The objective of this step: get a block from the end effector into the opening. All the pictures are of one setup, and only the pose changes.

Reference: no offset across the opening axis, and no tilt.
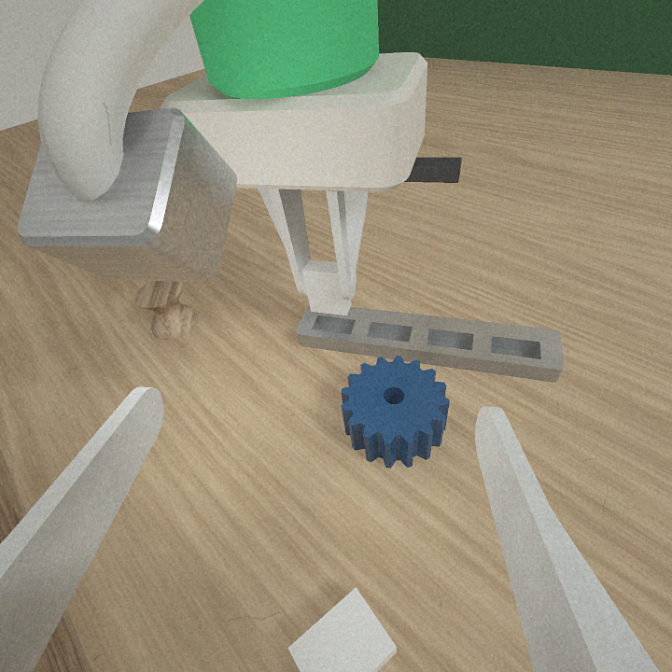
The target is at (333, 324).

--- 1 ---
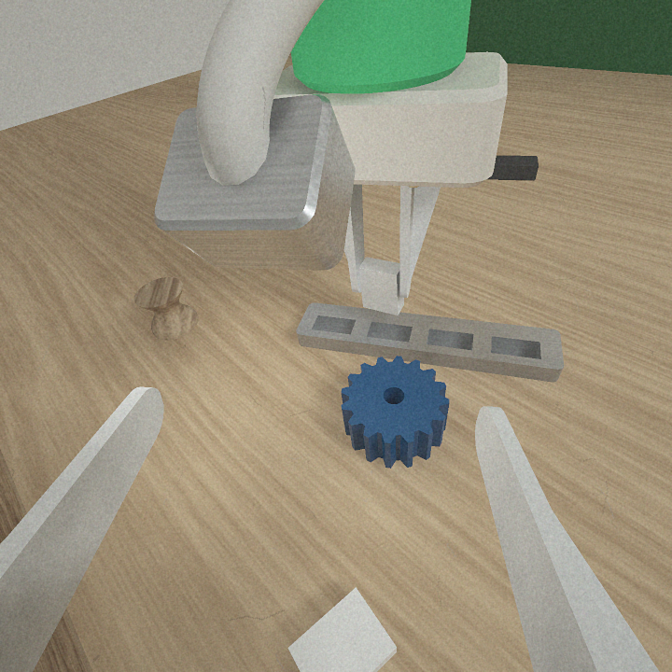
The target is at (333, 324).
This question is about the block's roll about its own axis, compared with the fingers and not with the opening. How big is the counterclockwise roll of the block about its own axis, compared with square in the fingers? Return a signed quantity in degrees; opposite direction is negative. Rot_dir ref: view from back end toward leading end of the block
-11
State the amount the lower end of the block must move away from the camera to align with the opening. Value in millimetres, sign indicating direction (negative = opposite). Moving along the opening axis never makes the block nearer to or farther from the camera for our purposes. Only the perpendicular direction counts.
-0.9
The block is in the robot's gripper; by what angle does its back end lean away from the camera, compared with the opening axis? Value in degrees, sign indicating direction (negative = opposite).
-2
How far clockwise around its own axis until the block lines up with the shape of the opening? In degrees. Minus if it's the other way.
-11
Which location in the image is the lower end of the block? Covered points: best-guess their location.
(383, 305)
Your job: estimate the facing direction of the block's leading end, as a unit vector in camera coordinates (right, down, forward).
[0.14, 0.67, 0.73]

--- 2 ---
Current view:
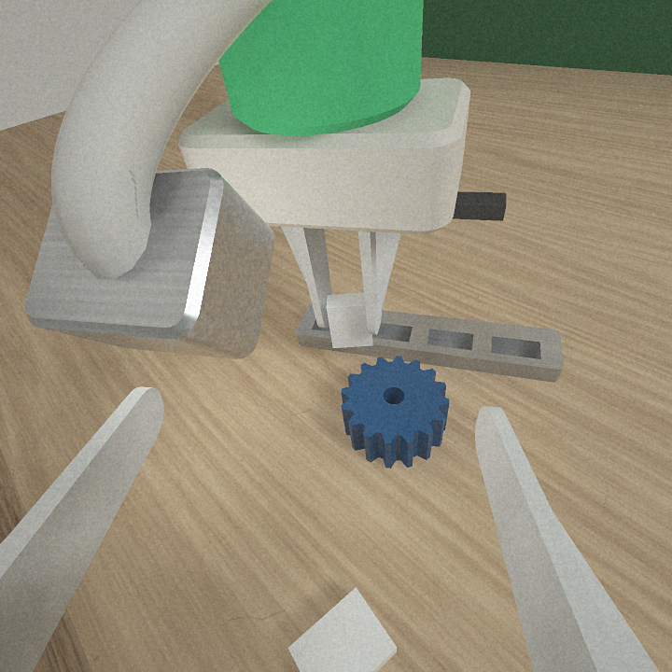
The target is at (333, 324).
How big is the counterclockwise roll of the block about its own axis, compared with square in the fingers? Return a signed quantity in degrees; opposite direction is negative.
16
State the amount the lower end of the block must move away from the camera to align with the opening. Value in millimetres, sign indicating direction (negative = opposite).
21.7
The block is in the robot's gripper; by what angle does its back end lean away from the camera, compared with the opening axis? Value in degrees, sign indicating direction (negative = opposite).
0
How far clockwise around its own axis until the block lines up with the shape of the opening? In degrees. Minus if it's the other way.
16
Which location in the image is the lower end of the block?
(352, 340)
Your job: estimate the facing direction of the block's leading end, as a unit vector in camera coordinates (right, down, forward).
[0.11, 0.70, 0.70]

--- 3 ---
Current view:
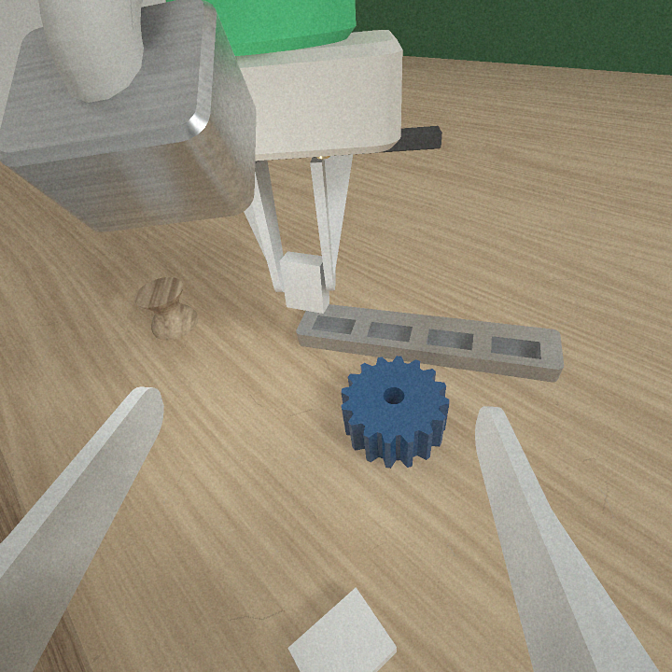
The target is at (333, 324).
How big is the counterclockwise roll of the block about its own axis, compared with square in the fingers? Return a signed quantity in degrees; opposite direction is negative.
-15
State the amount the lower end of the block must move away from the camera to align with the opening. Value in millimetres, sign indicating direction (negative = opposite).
5.6
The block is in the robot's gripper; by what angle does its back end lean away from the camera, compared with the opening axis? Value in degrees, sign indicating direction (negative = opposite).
4
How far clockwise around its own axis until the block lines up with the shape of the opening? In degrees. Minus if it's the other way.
-2
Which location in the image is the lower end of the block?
(308, 305)
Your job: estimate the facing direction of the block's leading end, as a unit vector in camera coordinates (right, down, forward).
[0.04, 0.75, 0.66]

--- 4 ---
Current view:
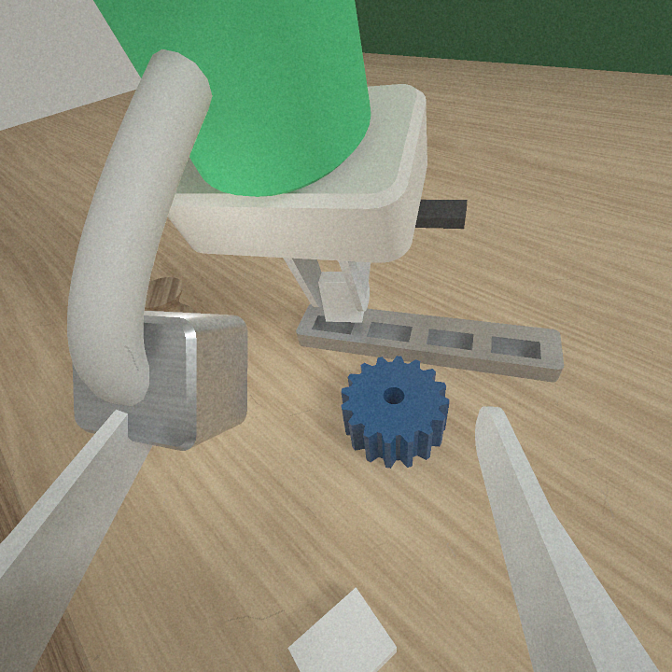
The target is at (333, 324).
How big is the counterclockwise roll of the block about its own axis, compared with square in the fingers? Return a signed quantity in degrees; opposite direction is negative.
7
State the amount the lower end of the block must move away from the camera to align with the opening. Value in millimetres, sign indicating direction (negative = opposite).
-0.5
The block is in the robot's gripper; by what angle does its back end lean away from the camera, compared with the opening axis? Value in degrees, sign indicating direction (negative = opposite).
0
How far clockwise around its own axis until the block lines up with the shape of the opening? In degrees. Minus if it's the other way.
7
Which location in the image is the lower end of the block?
(345, 316)
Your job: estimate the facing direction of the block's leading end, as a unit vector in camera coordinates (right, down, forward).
[0.13, 0.70, 0.70]

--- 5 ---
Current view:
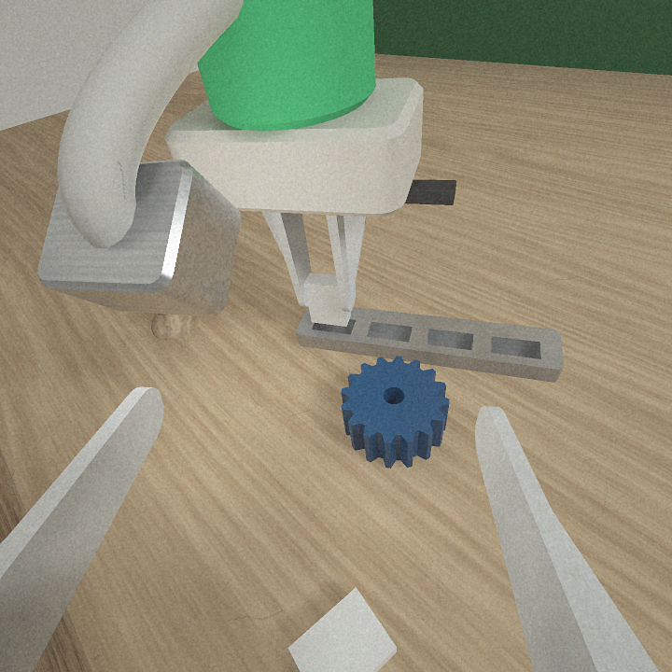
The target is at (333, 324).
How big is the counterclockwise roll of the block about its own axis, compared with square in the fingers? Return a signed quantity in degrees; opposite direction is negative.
0
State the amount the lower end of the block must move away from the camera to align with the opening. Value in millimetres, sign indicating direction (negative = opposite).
-0.4
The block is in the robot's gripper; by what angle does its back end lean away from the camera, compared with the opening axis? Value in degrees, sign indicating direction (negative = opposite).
0
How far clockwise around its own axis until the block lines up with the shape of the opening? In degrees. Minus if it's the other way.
0
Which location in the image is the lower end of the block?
(331, 318)
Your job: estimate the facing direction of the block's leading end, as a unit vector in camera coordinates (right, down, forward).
[0.11, 0.70, 0.71]

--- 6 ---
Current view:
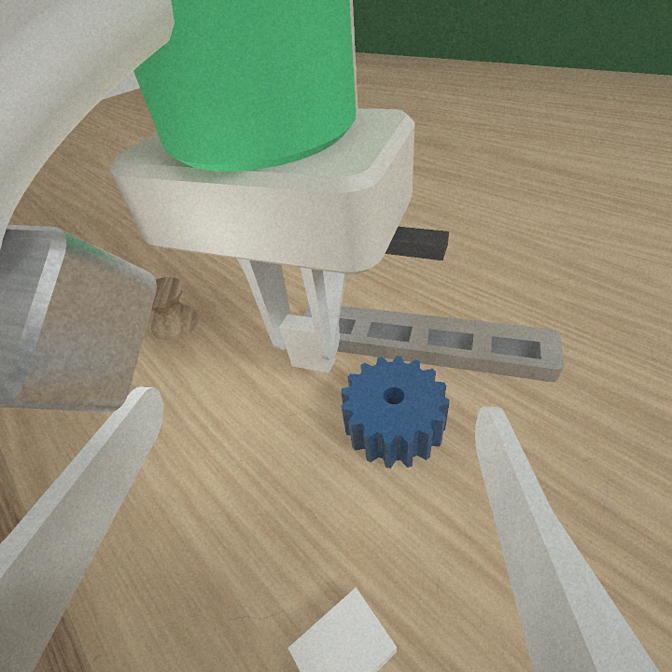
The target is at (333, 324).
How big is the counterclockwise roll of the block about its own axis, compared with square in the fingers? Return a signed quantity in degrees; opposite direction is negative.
0
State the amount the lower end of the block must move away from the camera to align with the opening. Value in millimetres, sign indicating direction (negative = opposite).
29.5
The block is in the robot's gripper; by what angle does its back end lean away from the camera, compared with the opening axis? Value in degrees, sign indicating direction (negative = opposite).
1
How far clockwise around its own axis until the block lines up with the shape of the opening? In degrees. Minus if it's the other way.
-4
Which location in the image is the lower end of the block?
(313, 362)
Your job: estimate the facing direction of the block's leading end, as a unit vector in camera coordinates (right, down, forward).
[0.15, 0.71, 0.69]

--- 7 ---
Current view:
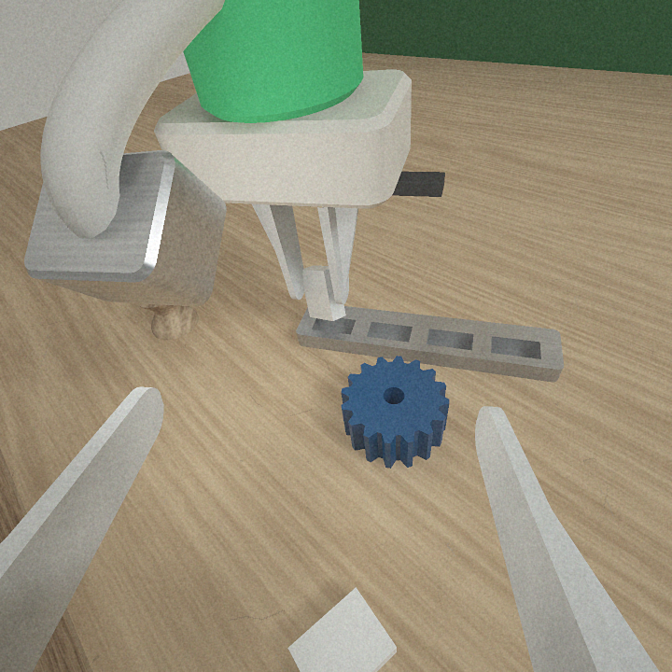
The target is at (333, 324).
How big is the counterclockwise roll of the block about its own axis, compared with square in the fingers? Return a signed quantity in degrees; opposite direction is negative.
-30
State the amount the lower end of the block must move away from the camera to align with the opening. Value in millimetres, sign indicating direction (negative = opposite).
0.6
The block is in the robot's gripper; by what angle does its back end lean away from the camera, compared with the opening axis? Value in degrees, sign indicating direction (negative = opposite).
25
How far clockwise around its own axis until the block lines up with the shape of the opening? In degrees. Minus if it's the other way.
-28
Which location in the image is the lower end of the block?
(327, 316)
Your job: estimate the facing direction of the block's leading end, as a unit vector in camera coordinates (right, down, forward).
[0.18, 0.92, 0.34]
